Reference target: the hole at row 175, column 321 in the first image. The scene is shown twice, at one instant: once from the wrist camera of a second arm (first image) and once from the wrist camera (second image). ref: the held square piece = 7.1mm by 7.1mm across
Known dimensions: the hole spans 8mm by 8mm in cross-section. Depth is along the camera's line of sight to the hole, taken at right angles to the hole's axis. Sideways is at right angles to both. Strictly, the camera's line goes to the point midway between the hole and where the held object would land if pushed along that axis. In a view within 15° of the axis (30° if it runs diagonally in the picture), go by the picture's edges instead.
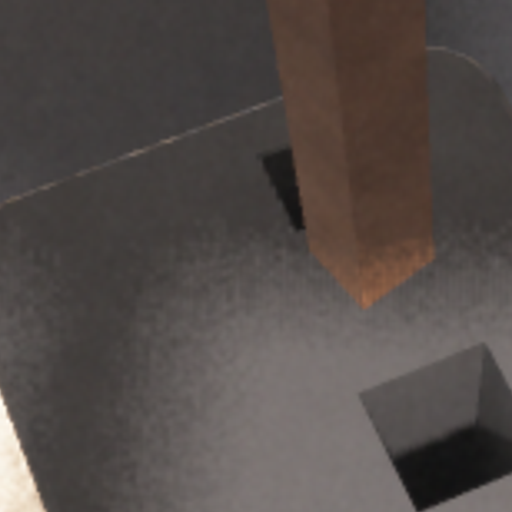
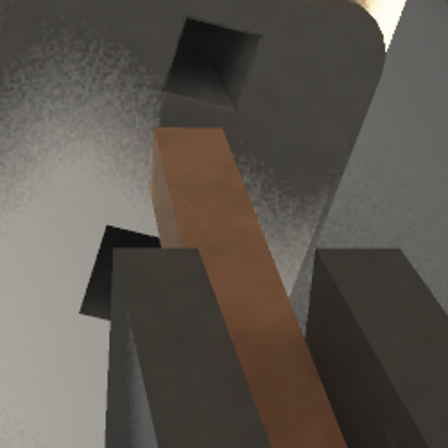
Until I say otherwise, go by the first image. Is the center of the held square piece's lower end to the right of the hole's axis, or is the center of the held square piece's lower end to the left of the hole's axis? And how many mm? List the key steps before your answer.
Tip at (371, 256), hole at (321, 175)
Gap along the axis ≈ 2.0 mm
Pushed straight in, it lands at (371, 268)
Its miss has a component of 45.8 px to the right
Scale that way ≈ 12.05 px/mm
Offset = 45.8 / 12.05 = 3.8 mm
Answer: 3.8 mm right
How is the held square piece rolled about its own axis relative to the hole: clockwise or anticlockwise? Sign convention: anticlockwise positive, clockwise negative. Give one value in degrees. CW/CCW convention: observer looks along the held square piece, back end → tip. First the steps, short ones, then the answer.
Across its tip, its midline runs from (336, 281) to (405, 231)
Matched to the hole, that would run from (330, 273) to (411, 239)
So it's rolled about 14° anticlockwise
Answer: 14
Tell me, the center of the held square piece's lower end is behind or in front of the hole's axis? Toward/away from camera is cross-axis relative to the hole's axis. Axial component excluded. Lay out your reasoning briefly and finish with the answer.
The first image: tip at (371, 256), hole at (321, 175)
The second image: tip at (185, 159), hole at (211, 64)
Let g be the gap along the axis, d the offset away from the first image's camera, and s the offset to the right in the first image
s ≈ 3.8 mm
In the first image it looks -6.7 mm out along the axis: 0.55 g + 0.84 d - 0.02 s = -6.7
In the second image it looks -7.2 mm across the axis (right is positive): 0.93 d + 0.36 s = -7.2
Solving: g = 2.0 mm, d = -9.2 mm
Answer: in front
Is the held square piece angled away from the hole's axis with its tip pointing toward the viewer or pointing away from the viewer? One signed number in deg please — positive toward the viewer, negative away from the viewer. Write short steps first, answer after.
If it were straight, the held square piece would be seen about 31° from end-on
It's seen about 30° from end-on
Its back end leans 31 - 30 = 1° toward the viewer, so its tip points away from the viewer
Answer: -1
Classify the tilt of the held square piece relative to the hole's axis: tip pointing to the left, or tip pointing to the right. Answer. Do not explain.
right
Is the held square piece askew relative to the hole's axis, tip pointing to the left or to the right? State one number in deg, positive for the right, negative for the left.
2
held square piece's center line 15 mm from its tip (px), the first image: (360, 153)
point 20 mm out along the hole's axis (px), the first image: (312, 24)
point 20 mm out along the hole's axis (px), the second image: (243, 120)
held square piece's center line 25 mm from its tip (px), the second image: (209, 243)
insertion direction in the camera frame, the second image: [0.00, -0.45, 0.90]
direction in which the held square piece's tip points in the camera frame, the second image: [0.04, -0.43, 0.90]
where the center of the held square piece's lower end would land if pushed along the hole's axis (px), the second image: (183, 153)
